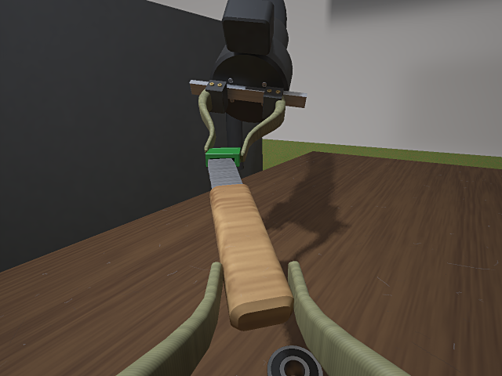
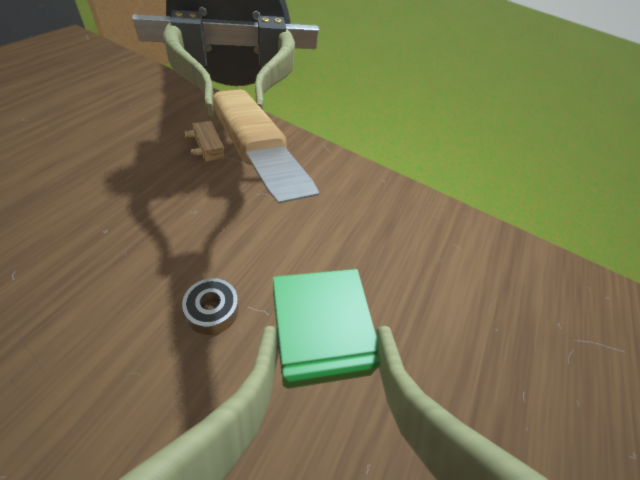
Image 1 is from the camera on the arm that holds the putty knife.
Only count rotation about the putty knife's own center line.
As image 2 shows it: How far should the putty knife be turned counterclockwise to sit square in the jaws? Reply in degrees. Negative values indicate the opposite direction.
-3
